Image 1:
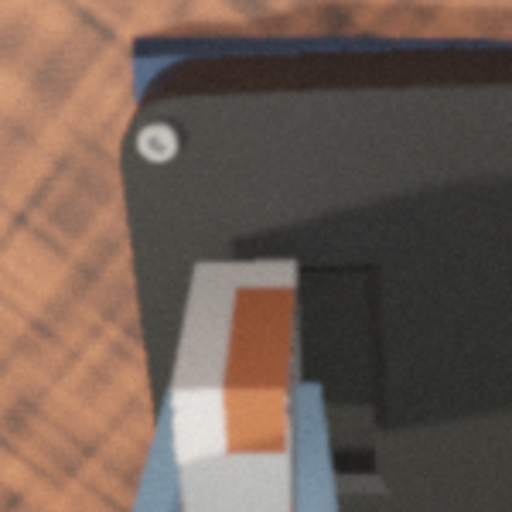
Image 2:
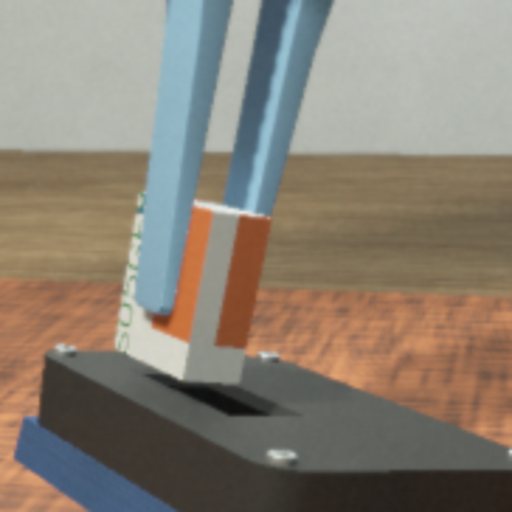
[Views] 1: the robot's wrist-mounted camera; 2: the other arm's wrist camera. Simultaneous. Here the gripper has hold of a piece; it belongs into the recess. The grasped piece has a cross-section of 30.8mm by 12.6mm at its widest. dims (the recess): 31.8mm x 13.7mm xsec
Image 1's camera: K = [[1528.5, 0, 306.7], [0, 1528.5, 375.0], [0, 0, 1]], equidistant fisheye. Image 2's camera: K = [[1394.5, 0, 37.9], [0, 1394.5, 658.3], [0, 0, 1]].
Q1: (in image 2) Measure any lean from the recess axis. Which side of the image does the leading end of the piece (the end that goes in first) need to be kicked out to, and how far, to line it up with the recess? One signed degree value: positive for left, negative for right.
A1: -2°

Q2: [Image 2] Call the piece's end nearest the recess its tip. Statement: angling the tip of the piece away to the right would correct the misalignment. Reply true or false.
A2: true

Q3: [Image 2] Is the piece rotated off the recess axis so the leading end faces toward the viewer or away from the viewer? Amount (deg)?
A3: toward, 2°
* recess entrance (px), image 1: [320, 385]
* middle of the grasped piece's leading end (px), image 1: [252, 366]
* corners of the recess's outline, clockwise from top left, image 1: [260, 281], [365, 278], [376, 481], [278, 483]
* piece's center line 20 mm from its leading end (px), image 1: [243, 451]
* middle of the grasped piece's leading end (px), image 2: [174, 367]
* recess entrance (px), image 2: [220, 394]
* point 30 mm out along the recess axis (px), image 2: [244, 240]
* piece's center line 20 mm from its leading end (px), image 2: [192, 265]
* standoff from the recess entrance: 4.1 mm
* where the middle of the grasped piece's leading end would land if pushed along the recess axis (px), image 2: [171, 387]
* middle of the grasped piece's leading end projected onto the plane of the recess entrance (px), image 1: [255, 351]

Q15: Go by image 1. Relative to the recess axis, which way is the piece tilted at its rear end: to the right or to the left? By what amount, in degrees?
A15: right, 2°
